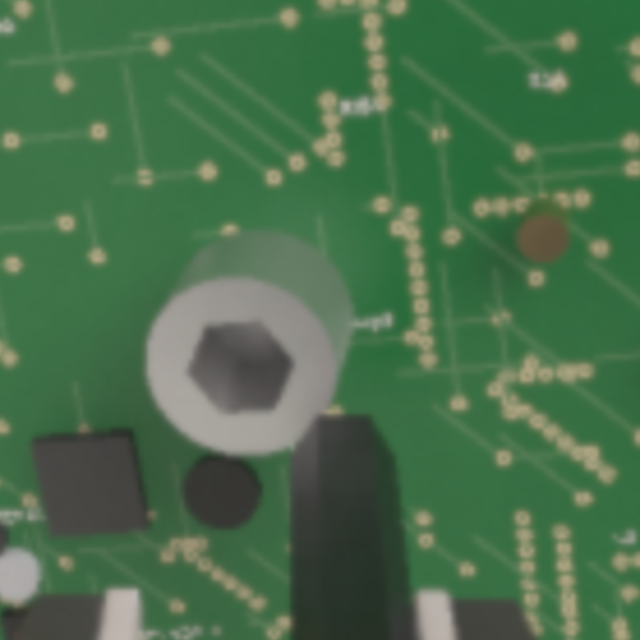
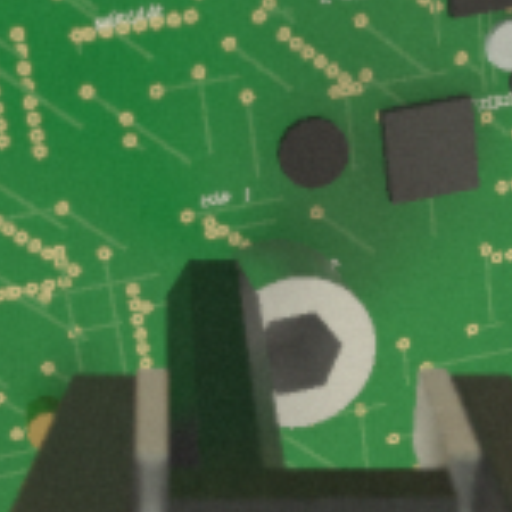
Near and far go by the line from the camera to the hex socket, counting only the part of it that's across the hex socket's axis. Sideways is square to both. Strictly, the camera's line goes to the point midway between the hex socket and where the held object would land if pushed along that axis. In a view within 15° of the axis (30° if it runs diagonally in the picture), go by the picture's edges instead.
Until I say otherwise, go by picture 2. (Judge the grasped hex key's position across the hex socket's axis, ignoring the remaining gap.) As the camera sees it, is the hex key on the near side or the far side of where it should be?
the near side

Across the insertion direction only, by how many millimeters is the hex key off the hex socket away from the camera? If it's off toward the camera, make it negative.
-10.5 mm

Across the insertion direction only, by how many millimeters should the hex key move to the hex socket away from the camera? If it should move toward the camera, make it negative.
+10.5 mm

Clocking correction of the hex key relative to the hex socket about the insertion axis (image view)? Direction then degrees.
CCW 9 deg

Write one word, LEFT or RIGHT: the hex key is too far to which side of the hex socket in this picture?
LEFT

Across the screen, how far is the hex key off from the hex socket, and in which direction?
4.5 mm to the left

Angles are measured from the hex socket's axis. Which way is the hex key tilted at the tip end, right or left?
Right

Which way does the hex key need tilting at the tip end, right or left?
Left
